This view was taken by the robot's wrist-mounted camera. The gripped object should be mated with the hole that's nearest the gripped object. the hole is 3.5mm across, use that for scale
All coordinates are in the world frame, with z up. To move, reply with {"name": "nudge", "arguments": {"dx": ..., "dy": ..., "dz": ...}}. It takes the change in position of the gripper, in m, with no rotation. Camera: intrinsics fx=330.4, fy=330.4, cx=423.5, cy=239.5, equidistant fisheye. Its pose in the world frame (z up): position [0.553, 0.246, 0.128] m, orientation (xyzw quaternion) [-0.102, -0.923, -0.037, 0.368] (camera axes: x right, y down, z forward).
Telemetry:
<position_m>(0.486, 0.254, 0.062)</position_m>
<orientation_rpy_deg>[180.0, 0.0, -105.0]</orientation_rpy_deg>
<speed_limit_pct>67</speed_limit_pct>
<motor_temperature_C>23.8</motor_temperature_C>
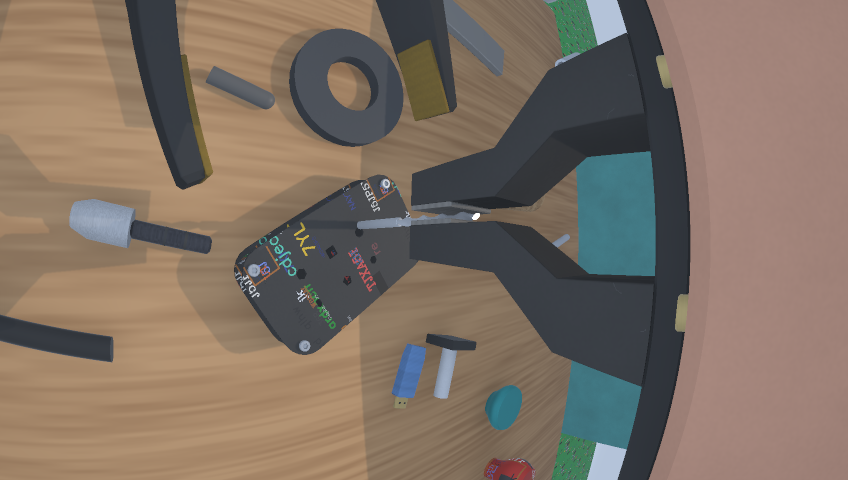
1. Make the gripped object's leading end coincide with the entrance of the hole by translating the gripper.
{"name": "nudge", "arguments": {"dx": 0.001, "dy": 0.003, "dz": 0.000}}
